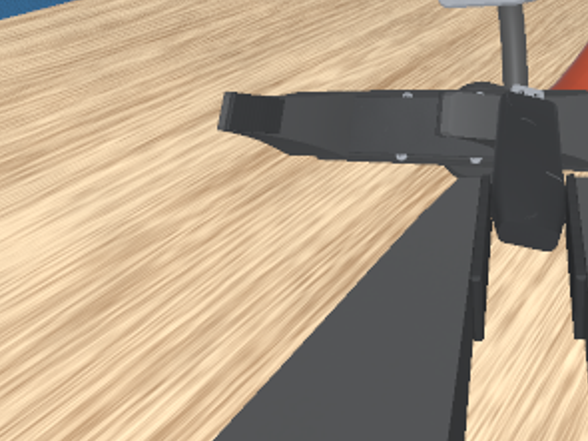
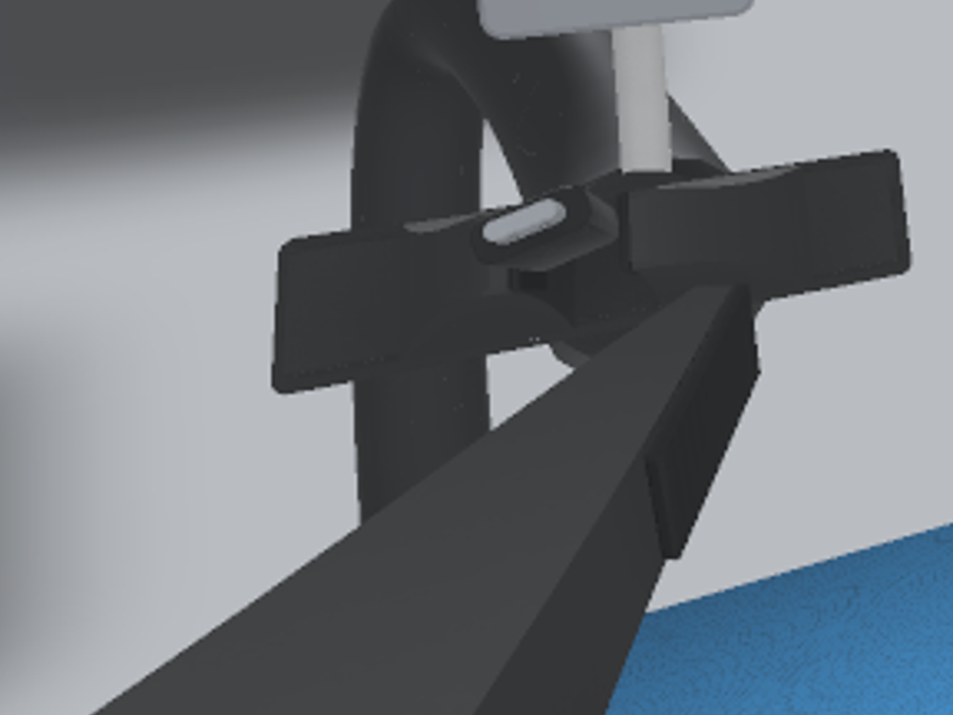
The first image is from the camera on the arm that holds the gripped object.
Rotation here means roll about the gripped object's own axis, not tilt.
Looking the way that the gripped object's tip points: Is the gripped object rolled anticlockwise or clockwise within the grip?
clockwise
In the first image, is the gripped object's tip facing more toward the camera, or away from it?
away
